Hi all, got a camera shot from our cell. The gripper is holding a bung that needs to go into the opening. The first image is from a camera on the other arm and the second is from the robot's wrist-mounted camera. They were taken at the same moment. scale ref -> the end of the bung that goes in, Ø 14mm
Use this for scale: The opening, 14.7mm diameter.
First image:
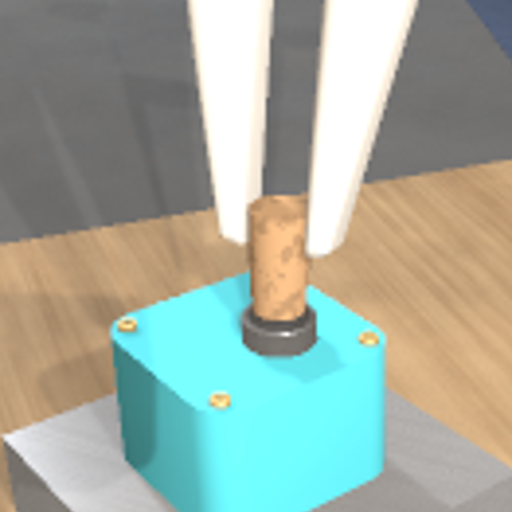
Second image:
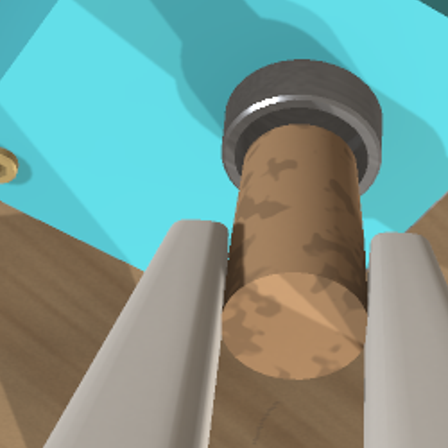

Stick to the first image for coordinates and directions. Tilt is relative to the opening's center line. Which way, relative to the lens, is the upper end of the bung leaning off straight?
Away from the lens
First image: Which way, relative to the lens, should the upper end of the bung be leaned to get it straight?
Toward the lens
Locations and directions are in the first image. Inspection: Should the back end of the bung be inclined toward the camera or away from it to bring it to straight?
The back end should be inclined 2° toward the camera.
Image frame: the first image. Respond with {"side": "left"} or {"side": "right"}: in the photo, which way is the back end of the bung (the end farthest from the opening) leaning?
{"side": "right"}
